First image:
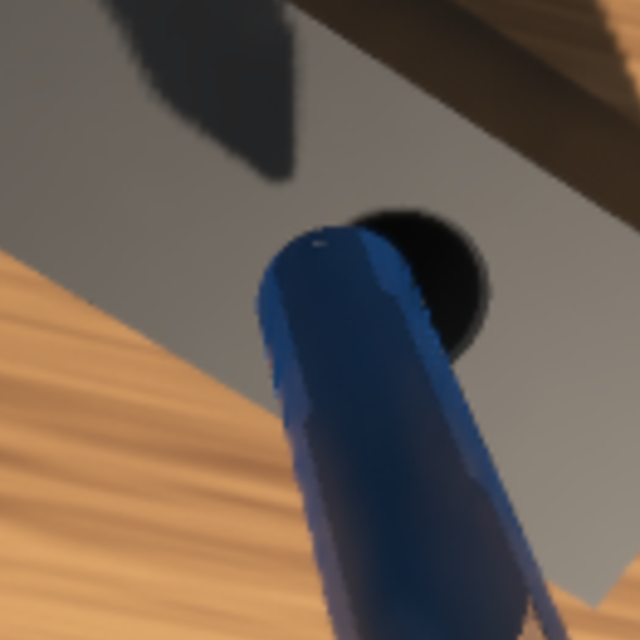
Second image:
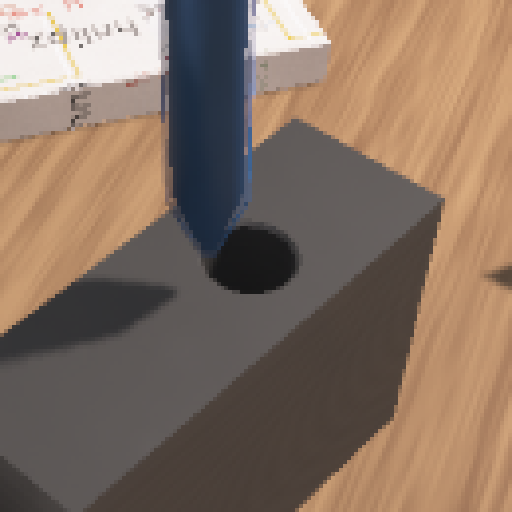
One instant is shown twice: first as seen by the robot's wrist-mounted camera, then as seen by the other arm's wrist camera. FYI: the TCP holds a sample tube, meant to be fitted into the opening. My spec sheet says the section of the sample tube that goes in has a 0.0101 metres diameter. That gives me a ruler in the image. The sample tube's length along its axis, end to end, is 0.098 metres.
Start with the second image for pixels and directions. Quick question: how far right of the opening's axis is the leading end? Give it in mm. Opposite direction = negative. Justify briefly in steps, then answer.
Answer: Leading end at [207, 250], opening at [248, 256]
Gap along the axis ≈ 5.8 mm
Pushed straight in, it lands at [204, 283]
Its miss has a component of 40.9 px left
Scale that way ≈ 7.95 px/mm
Offset = 40.9 / 7.95 = 5.1 mm
Answer: -5.1

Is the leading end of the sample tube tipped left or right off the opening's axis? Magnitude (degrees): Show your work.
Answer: Leading end at [207, 250]
30 mm back along its center line: [207, 49]
If it were straight, that would be at [224, 50]
The difference has a component of 17.6 px left
At about 9.29 px/mm, that's 17.6 / 9.29 = 1.9 mm
Its tail end leans asin(1.9 / 30) = 4° that way, so its leading end points right
Answer: 4° right

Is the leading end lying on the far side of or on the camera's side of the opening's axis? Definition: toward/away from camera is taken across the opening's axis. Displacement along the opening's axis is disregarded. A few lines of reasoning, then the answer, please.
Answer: The second image: leading end at [207, 250], opening at [248, 256]
The first image: leading end at [322, 260], opening at [395, 296]
Let g be the gap along the axis, d the offset away from the second image's camera, and s the offset to the right in the second image
s ≈ -5.1 mm
In the second image it looks 0.1 mm out along the axis: 0.72 g + 0.7 d + 0.01 s = 0.1
In the first image it looks -3.8 mm across the axis (right is positive): 0.95 d - 0.3 s = -3.8
Solving: g = 5.7 mm, d = -5.6 mm
Answer: camera's side

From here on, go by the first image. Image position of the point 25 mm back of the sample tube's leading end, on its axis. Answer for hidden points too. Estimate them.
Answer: [365, 389]

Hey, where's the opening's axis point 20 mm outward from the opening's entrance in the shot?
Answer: [437, 415]

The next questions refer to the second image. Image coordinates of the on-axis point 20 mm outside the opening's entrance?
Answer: [262, 134]

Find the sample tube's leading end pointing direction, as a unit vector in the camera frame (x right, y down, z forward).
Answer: [0.09, 0.73, 0.68]

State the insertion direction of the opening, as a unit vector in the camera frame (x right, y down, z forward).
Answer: [0.02, 0.73, 0.69]

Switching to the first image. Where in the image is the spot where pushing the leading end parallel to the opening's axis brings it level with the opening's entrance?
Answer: [313, 229]
